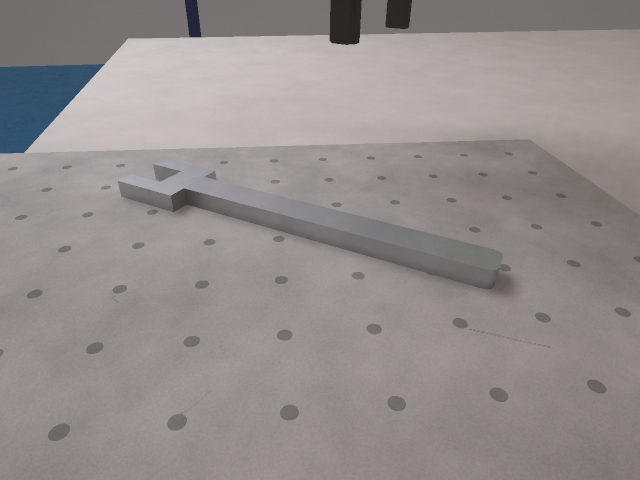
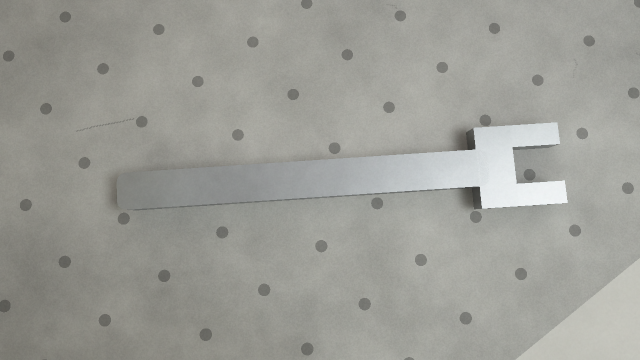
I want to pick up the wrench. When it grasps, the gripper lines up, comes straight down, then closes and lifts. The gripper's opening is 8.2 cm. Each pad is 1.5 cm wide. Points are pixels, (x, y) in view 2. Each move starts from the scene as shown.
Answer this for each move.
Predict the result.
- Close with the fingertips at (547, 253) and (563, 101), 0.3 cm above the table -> It swings in the fingers, since they grip too far from its center of mass.
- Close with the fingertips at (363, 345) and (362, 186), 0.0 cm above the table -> A finger hits the wrench on the way in.
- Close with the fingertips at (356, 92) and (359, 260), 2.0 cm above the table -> The fingers miss it, and close on air.
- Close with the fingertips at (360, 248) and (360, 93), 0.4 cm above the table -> It's held firmly, and lifts cleanly.
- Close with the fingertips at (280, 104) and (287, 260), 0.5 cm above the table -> It's held firmly, and lifts cleanly.
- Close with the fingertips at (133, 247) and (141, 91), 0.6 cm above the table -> It swings in the fingers, since they grip too far from its center of mass.
